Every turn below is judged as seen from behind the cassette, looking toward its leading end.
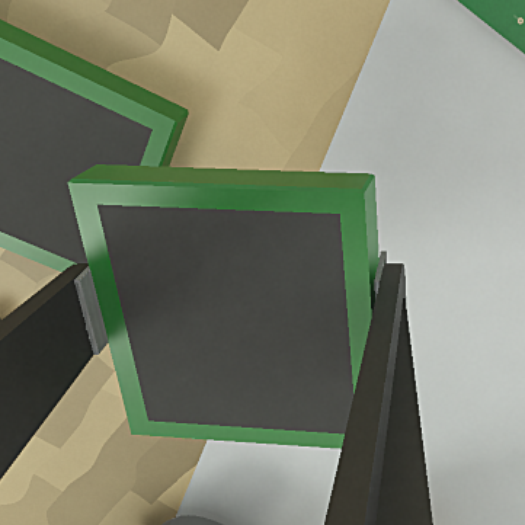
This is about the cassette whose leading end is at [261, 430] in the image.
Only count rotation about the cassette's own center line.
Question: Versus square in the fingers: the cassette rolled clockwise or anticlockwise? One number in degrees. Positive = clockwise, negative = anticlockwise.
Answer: +6
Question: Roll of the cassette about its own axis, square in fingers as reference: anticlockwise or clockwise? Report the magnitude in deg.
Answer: 6° clockwise
